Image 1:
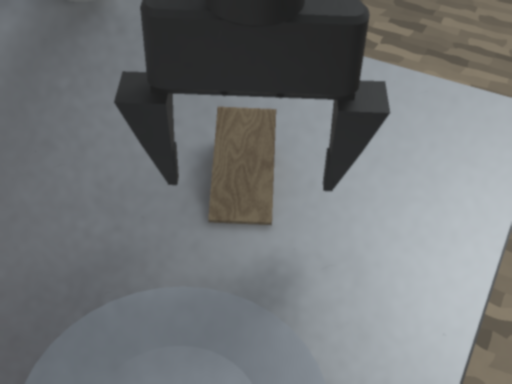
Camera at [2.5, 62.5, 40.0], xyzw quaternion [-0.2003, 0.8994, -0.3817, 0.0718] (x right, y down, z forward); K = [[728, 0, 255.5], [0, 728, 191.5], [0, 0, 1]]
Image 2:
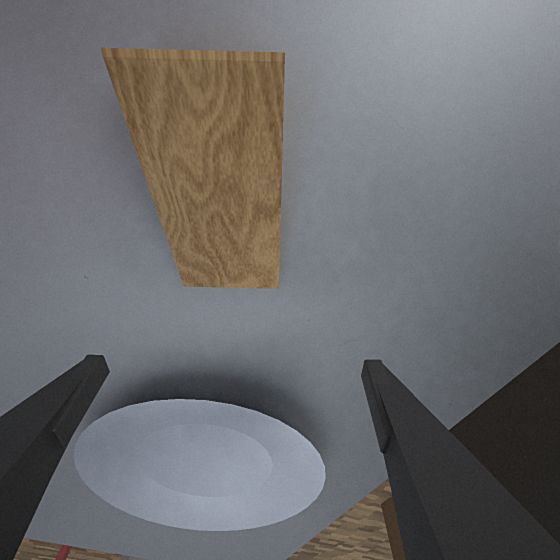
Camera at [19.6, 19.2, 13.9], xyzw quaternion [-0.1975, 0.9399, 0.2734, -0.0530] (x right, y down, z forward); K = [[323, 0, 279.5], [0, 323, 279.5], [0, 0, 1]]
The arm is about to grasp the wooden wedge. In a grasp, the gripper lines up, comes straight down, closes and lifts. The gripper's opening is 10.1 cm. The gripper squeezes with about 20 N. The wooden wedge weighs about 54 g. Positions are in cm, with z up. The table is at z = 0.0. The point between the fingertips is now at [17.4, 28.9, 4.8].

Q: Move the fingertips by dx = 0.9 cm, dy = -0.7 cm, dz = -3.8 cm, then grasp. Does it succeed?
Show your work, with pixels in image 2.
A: Open fingertips: [126, 288] and [336, 291]
Their height above the table: 1.0 cm
Way in: clear.
Between the pads: nothing. They close 0.5 cm short of it.
Answer: No.

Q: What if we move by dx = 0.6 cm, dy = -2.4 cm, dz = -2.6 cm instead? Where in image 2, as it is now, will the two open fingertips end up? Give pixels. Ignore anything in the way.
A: [128, 277] and [366, 281]

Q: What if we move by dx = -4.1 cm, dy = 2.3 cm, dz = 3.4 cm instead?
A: [171, 504] and [443, 509]

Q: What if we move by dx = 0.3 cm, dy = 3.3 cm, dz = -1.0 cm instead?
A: [100, 390] and [315, 394]
